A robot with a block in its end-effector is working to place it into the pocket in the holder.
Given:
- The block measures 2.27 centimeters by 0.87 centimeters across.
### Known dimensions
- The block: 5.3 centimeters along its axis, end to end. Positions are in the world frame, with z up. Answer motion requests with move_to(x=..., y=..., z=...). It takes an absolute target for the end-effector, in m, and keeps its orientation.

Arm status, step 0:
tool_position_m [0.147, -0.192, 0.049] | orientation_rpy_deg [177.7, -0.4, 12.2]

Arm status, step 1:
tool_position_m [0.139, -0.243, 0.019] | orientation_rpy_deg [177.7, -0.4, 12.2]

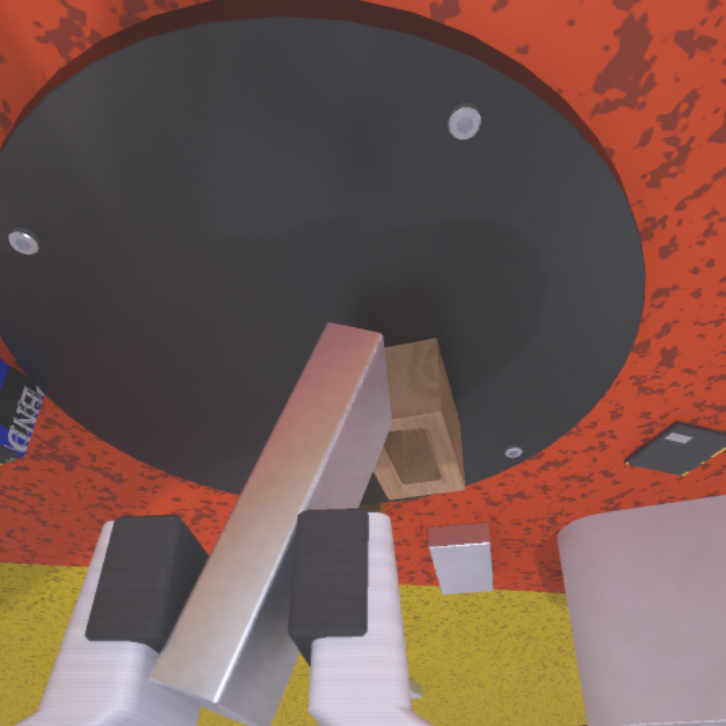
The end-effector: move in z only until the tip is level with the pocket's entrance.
move_to(x=0.139, y=-0.243, z=0.009)
